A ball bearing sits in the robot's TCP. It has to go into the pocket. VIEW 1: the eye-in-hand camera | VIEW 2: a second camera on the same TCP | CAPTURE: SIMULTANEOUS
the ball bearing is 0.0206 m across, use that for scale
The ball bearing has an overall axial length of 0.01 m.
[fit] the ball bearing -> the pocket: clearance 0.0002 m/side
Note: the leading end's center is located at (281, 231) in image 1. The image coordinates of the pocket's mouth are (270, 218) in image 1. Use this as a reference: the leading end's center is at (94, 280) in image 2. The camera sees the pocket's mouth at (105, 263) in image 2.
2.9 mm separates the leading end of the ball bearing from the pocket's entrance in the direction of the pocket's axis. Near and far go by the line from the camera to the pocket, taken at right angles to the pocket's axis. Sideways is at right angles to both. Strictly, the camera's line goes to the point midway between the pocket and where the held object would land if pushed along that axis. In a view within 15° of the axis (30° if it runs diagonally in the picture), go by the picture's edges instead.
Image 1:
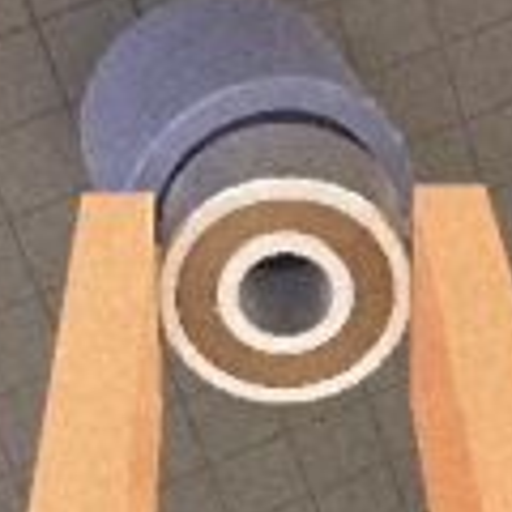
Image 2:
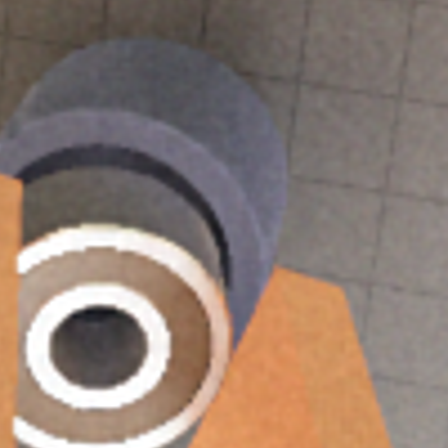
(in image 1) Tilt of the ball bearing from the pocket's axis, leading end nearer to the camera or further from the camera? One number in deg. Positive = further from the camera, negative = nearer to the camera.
6
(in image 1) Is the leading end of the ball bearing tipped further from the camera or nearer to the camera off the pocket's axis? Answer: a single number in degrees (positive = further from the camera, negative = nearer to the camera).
6
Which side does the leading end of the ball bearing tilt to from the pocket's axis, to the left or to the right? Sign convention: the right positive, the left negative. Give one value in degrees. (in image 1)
12
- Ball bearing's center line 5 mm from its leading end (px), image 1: (283, 263)
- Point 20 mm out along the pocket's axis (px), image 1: (339, 349)
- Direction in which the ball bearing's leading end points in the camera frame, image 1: [-0.03, -0.32, 0.95]
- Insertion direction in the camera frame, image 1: [-0.27, -0.32, 0.91]
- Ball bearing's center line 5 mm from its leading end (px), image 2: (96, 313)
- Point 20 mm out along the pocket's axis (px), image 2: (53, 379)
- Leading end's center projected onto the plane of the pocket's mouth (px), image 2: (101, 265)
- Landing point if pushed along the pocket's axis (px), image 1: (272, 215)
